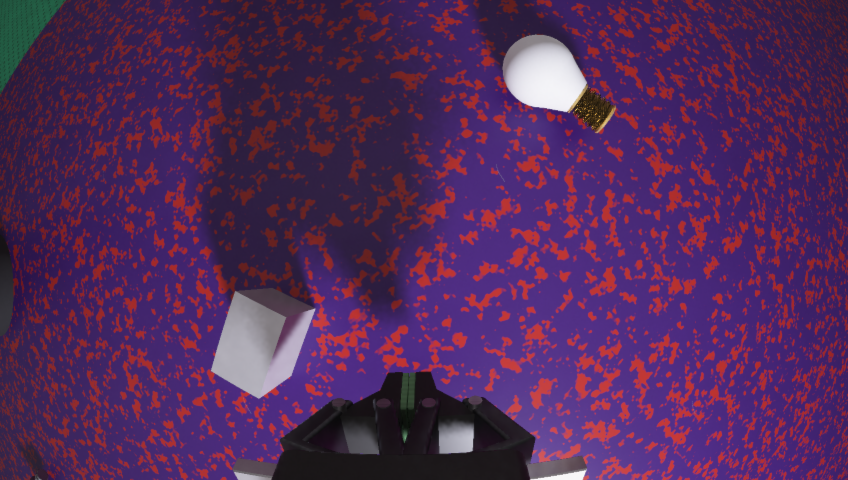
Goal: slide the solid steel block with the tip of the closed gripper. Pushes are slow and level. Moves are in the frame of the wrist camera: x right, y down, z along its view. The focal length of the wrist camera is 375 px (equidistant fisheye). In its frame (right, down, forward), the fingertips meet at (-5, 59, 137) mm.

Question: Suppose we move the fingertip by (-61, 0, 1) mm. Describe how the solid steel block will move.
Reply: It slides, and turns clockwise by about 45° (seen from above).

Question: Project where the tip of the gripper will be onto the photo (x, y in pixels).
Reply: (265, 380)

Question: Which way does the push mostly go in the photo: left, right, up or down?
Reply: left
